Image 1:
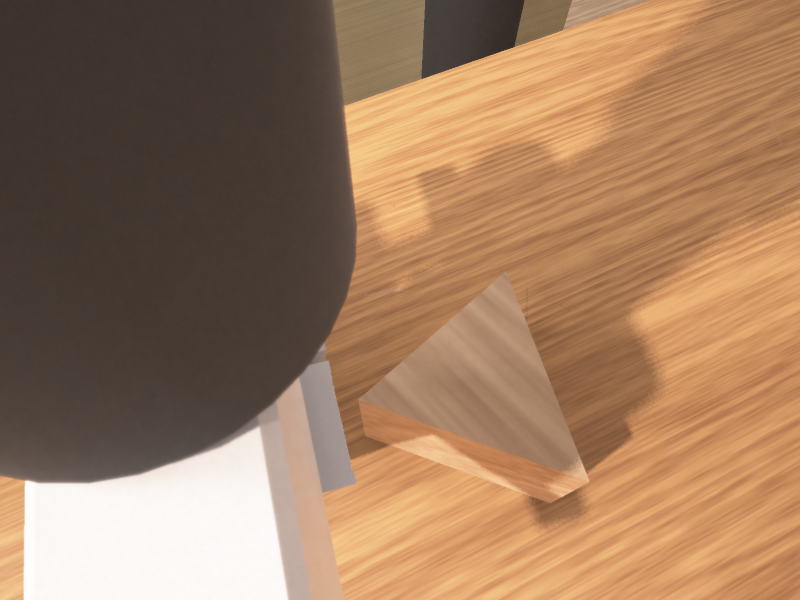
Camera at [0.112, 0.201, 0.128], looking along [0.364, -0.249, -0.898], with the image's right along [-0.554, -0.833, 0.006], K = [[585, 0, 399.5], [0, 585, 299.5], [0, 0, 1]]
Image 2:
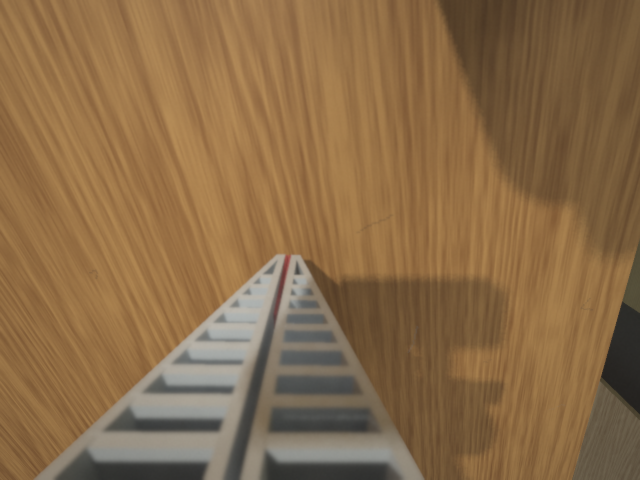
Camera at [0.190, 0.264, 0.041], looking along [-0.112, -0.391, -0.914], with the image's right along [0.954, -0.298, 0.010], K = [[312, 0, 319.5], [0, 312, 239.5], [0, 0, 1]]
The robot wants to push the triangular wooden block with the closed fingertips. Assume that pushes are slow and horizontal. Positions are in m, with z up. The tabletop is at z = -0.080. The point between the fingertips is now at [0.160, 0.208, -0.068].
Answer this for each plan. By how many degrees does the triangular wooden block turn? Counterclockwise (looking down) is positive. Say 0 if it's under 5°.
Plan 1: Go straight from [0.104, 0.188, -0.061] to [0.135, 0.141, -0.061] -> 41
